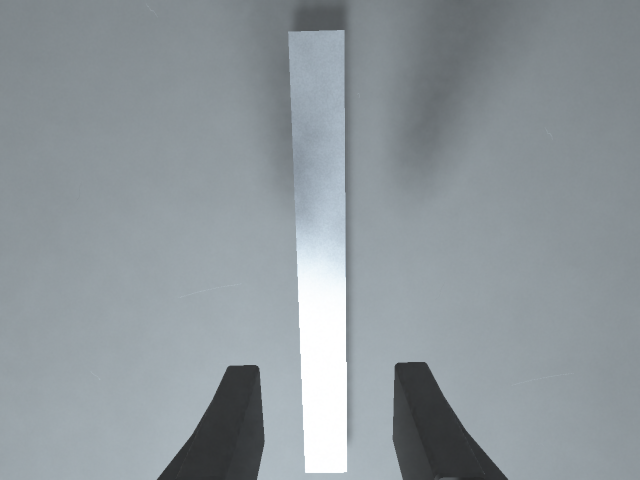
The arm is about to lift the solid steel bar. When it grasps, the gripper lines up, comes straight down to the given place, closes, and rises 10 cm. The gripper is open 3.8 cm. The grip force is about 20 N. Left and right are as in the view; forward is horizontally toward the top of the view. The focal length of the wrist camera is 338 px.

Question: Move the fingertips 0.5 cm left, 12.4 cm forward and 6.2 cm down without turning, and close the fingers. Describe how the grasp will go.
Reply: It swings in the fingers, since they grip too far from its center of mass.

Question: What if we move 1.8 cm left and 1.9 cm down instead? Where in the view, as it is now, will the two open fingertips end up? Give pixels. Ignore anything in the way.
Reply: (220, 365) and (329, 363)
